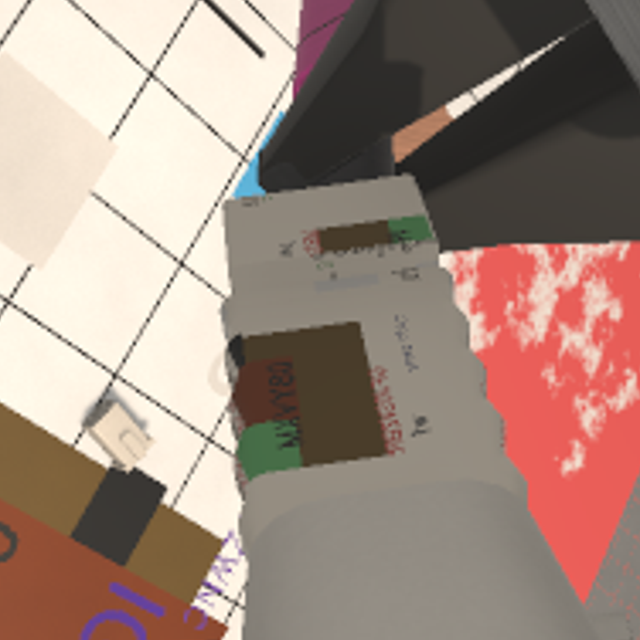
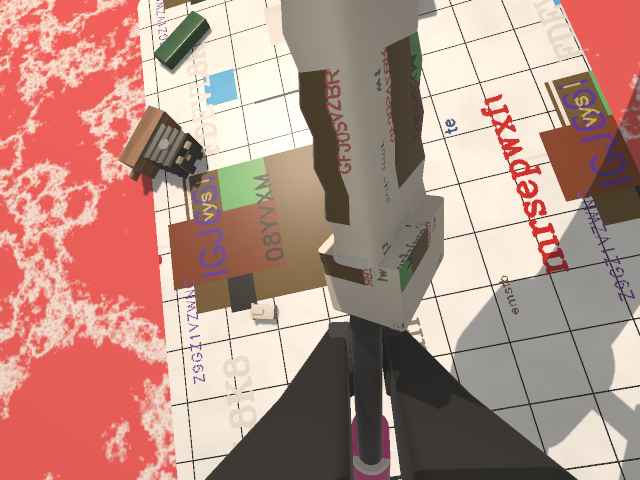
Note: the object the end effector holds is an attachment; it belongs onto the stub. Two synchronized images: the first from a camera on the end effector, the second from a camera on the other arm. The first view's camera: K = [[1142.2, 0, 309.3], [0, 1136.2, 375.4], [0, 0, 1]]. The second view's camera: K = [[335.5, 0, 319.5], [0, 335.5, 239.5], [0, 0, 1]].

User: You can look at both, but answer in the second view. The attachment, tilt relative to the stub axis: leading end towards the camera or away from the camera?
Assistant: Away
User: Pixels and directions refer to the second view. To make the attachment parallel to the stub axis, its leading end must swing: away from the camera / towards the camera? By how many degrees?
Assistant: Towards, 6 degrees
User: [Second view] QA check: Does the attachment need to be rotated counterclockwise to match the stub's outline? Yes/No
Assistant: Yes
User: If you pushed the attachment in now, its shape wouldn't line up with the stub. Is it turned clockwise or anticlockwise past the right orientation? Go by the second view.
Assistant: It's turned clockwise past it.
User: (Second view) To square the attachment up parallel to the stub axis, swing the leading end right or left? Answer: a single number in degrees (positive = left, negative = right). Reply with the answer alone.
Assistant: 6
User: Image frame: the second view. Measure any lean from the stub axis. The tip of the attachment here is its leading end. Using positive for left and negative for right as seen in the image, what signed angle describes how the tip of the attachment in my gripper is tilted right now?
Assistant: -6°
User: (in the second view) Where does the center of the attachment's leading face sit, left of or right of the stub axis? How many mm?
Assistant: Right, 5.4 mm
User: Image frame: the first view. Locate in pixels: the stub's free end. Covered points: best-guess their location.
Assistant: [345, 238]
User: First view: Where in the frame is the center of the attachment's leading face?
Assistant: [323, 239]
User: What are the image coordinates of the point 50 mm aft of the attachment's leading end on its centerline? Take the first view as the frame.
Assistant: [387, 532]
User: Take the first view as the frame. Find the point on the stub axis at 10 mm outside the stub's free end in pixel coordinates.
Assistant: [345, 278]
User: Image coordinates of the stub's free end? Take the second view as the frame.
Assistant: [365, 309]
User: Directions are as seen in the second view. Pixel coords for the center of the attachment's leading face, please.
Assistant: [390, 281]
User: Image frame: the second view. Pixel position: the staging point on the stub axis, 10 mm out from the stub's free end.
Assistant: [364, 273]
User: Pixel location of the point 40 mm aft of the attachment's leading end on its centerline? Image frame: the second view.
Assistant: [367, 79]
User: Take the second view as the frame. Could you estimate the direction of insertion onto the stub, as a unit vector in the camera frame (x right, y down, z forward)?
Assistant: [0.09, 0.87, 0.49]
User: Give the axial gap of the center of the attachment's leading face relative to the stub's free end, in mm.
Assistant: 8.1 mm
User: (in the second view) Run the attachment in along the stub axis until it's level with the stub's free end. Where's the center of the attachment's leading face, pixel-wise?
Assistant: [390, 310]
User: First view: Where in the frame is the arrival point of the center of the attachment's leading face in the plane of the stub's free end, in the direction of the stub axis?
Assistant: [324, 207]
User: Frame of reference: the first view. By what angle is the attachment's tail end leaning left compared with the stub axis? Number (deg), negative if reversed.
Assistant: -8
